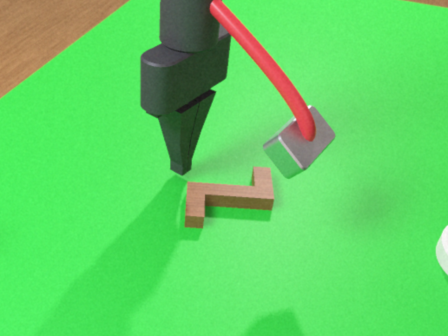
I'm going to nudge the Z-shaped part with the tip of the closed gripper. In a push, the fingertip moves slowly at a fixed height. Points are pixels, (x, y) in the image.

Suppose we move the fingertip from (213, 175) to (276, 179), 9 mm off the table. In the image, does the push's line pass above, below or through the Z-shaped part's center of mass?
Above it

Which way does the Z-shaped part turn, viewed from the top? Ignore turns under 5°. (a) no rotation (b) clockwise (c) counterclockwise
b
